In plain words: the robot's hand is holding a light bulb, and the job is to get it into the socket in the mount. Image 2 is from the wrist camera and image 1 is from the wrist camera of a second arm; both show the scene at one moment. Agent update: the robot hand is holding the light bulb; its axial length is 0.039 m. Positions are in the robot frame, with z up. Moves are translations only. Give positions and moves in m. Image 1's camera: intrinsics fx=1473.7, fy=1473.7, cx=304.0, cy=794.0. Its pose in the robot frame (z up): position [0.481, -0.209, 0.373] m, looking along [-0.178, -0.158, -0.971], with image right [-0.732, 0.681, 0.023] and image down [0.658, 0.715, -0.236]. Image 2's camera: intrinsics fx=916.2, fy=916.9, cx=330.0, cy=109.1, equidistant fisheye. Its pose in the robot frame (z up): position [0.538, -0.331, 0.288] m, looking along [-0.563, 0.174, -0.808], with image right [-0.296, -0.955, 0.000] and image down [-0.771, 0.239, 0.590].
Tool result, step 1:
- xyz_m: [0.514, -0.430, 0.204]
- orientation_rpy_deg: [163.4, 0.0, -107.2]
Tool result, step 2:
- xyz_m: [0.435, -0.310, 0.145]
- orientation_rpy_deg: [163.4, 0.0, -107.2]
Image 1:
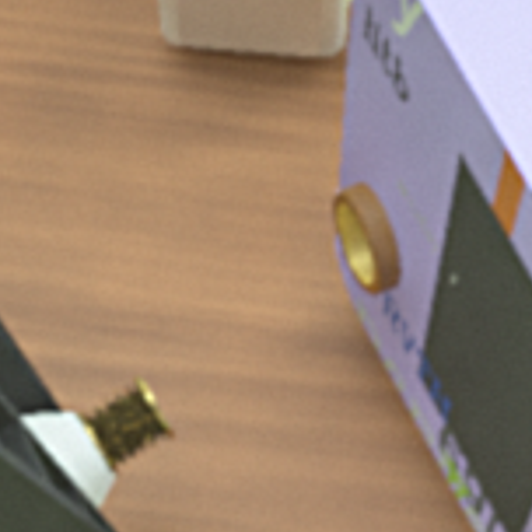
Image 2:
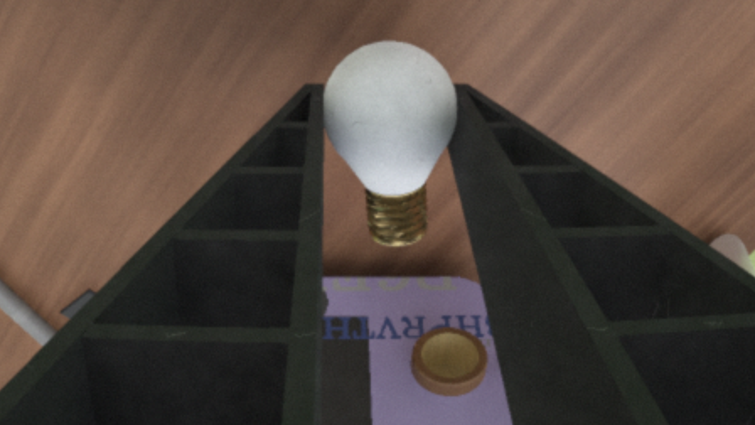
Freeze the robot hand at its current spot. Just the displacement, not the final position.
[0.000, 0.000, 0.000]
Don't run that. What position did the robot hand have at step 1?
[0.514, -0.430, 0.204]
